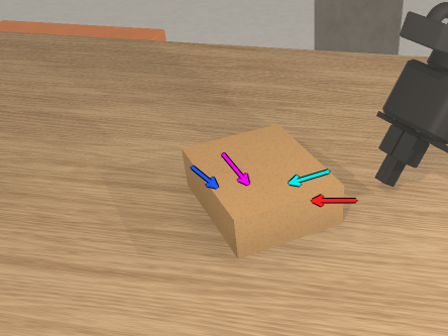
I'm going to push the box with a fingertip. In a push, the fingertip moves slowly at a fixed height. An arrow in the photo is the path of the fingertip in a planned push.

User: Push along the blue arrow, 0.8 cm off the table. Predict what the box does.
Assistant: It slides, and turns counterclockwise by about 10° (seen from above).
